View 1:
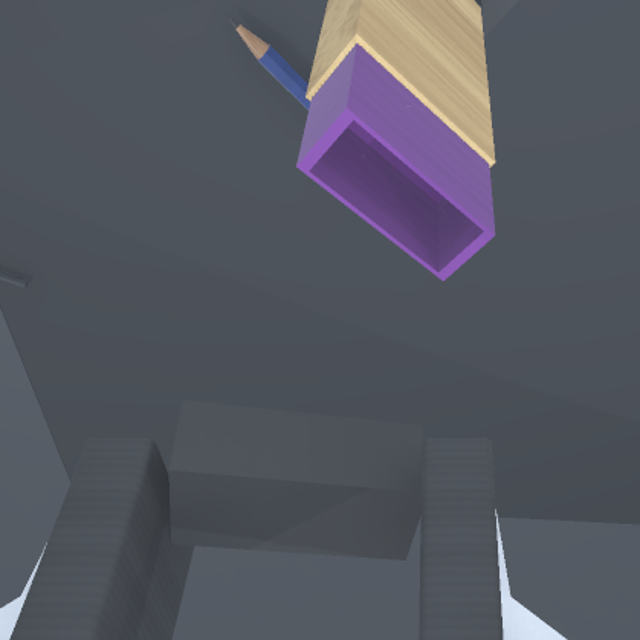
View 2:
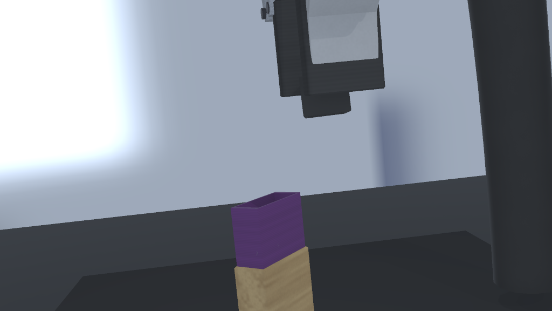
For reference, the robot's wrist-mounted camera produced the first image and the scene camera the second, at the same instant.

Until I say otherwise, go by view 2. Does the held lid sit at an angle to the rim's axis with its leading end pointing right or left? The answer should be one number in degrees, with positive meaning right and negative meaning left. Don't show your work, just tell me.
1
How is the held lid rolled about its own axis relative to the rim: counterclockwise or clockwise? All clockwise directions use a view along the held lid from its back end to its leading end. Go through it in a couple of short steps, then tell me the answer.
Across its leading end, its midline runs from (304, 117) to (348, 112)
Matched to the rim, that would run from (307, 117) to (345, 112)
So it's rolled about 30° counterclockwise
Answer: Counterclockwise
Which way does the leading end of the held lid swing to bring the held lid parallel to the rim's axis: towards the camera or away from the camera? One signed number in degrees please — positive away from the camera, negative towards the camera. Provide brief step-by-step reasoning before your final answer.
If it were straight, the held lid would be seen about 87° from end-on
It's seen about 91° from end-on
Its back end leans 91 - 87 = 4° away from the camera, so its leading end points towards the camera
Answer: 4
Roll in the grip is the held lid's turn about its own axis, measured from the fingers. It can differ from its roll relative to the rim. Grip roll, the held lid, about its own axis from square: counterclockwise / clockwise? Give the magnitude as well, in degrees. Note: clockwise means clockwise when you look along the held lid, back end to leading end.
Clockwise, 13°
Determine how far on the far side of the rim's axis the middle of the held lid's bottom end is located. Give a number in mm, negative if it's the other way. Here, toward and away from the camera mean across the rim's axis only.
-9.8
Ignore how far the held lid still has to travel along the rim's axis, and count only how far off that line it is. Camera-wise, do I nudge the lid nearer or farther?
farther
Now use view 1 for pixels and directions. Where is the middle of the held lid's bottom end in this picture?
(301, 449)
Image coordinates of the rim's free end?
(399, 202)
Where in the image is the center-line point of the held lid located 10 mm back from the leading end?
(298, 502)
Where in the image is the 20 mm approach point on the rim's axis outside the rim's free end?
(394, 283)
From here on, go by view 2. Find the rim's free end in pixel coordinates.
(266, 199)
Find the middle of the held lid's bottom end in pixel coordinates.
(326, 115)
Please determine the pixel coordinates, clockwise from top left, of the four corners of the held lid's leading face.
(303, 116), (351, 111), (345, 113), (304, 118)
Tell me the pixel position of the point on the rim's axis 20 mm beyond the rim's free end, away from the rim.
(261, 146)
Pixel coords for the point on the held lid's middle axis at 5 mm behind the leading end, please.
(324, 100)
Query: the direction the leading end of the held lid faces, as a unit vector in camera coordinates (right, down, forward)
[0.12, 0.99, 0.04]
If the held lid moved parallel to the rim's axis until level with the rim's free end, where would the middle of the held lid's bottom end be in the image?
(333, 198)
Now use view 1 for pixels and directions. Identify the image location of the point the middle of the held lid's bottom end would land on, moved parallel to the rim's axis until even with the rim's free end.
(320, 319)
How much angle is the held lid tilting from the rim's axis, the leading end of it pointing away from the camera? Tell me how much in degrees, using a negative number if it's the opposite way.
1
